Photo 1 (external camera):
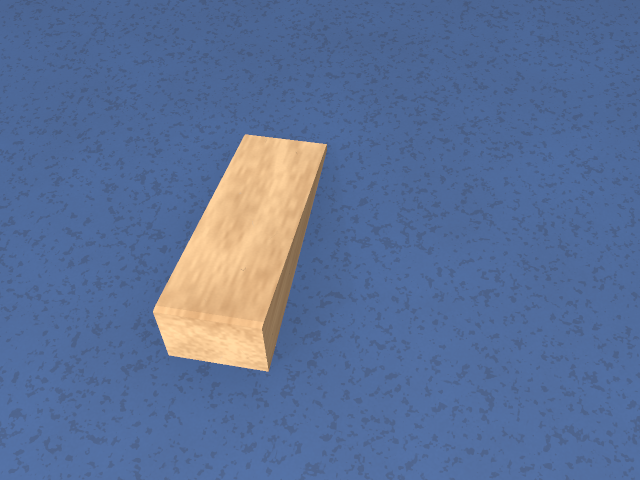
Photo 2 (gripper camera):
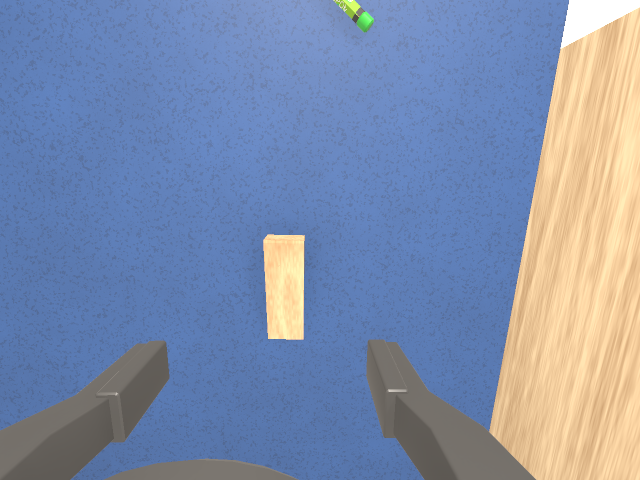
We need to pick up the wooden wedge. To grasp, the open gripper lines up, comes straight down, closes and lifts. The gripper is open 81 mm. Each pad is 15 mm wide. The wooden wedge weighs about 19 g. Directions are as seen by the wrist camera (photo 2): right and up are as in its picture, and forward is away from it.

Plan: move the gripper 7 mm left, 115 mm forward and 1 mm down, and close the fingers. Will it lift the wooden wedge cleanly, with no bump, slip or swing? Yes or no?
Yes
